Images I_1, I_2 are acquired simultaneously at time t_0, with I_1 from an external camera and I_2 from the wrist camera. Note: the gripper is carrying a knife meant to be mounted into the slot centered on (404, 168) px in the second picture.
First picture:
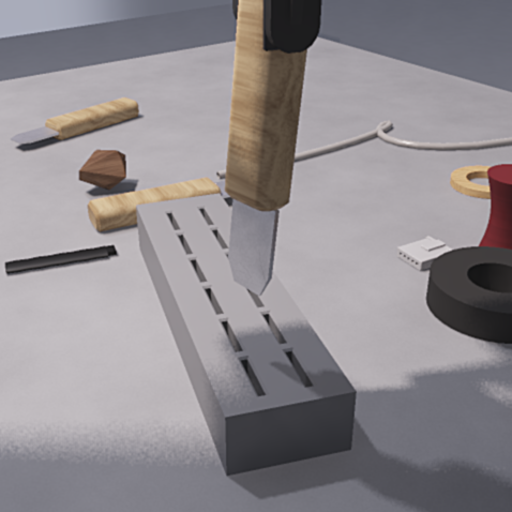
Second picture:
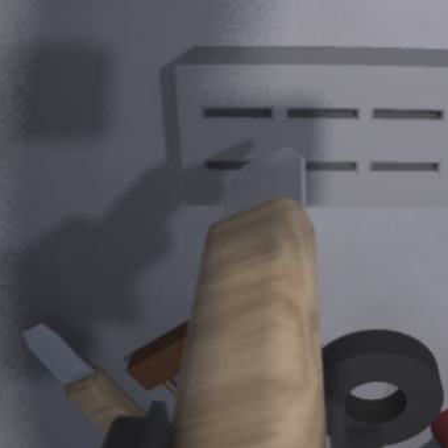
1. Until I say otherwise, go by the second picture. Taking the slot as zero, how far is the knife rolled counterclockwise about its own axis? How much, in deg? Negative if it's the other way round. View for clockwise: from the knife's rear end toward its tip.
24.7
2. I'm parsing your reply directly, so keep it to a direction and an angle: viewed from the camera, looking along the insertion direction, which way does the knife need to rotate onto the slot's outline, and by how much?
clockwise 24.7°
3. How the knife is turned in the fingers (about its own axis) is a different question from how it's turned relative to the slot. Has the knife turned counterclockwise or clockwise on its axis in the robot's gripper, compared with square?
Counterclockwise
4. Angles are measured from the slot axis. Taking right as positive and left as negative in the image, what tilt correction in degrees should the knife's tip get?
2.0°
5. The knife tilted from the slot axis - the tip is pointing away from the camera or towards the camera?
Towards
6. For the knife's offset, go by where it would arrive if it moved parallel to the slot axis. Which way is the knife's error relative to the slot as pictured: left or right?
Left
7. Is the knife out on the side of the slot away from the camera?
No
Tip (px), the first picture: (247, 288)
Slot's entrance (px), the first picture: (253, 292)
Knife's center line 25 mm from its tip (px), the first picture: (253, 222)
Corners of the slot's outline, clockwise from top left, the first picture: (243, 280), (249, 279), (265, 305), (258, 306)
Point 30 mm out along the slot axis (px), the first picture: (253, 229)
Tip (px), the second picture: (267, 156)
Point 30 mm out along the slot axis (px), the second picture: (417, 212)
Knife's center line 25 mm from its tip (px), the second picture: (262, 210)
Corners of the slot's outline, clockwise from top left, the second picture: (371, 164), (438, 164), (437, 172), (371, 172)
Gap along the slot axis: 28.7 mm
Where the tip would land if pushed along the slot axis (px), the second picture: (276, 120)
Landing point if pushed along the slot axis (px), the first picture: (247, 354)
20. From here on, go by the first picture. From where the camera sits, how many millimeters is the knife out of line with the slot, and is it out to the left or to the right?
2.4 mm, to the left
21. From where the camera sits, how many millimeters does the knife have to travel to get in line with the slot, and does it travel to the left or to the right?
2.4 mm, to the right
